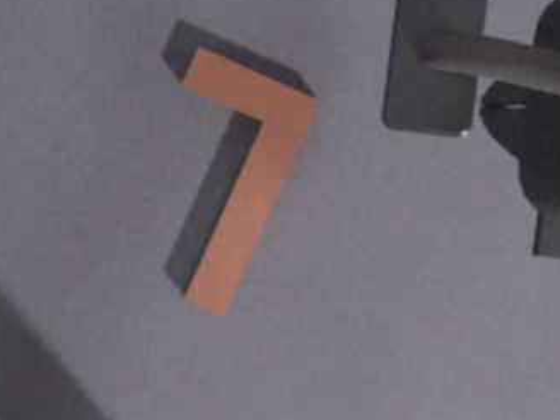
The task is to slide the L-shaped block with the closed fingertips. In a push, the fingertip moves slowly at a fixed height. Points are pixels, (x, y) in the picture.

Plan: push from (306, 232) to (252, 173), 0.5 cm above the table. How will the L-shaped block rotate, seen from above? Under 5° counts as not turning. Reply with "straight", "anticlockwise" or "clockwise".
straight
